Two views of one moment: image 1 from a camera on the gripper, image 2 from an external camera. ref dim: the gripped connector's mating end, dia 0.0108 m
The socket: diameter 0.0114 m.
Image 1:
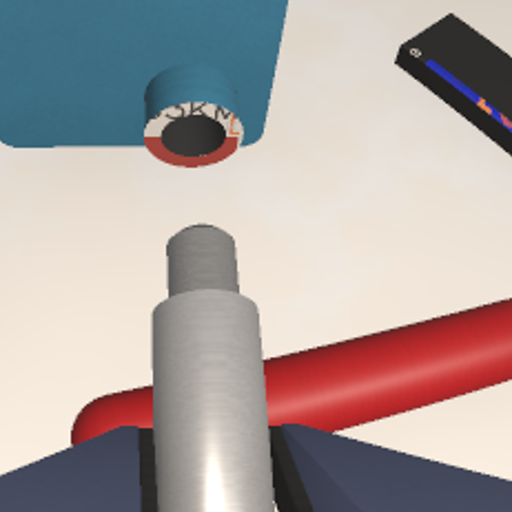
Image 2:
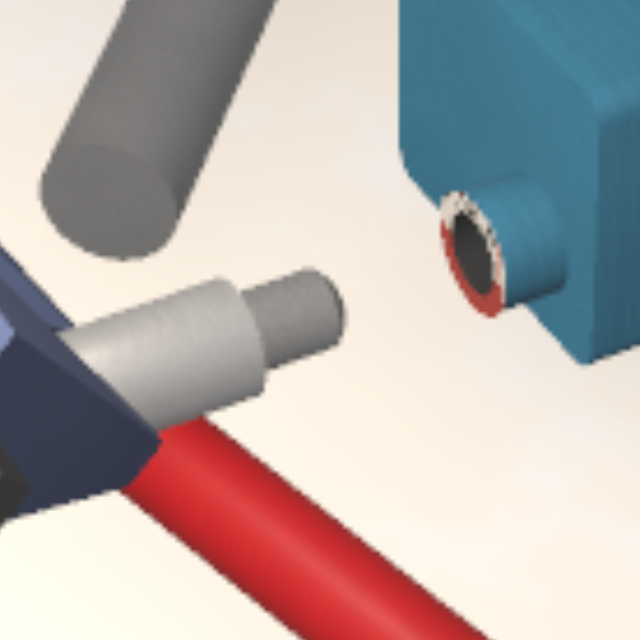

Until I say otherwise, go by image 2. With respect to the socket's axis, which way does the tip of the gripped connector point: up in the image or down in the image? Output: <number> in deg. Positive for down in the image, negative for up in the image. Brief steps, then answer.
Tip at [332, 303]
30 mm back along its center line: [126, 376]
If it were straight, that would be at [126, 376]
The difference has a component of 0.0 px down in the image
At about 7.92 px/mm, that's 0.0 / 7.92 = 0.0 mm
Its tail end leans asin(0.0 / 30) = 0° that way
Answer: 0

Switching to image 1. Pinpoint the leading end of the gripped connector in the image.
[200, 237]

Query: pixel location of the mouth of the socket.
[193, 136]

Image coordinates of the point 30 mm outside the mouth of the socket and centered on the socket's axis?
[203, 285]

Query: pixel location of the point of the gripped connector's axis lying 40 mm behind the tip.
[213, 484]

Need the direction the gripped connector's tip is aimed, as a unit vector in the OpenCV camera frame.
[-0.01, -0.85, 0.52]

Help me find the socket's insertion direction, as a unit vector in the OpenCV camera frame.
[-0.01, -0.85, 0.52]

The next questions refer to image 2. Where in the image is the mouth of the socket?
[472, 253]

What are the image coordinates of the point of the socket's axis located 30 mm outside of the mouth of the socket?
[272, 324]

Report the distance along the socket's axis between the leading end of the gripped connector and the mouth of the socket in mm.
21.1 mm

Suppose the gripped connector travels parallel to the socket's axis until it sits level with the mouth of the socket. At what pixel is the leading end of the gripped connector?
[472, 254]

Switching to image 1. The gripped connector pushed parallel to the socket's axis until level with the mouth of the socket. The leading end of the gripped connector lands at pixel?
[193, 136]
